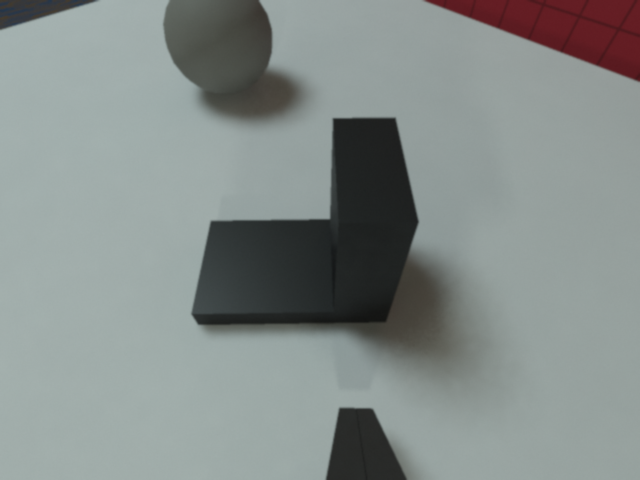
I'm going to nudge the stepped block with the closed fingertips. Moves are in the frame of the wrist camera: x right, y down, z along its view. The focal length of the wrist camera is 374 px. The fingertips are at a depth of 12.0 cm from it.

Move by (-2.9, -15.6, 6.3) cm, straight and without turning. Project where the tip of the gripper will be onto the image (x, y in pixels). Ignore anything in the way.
(283, 40)

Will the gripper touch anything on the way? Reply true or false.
true

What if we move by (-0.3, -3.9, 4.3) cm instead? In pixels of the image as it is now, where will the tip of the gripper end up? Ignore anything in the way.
(338, 283)

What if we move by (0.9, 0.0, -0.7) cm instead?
(386, 431)

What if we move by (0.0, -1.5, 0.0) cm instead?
(355, 375)

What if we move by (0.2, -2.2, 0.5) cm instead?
(359, 346)
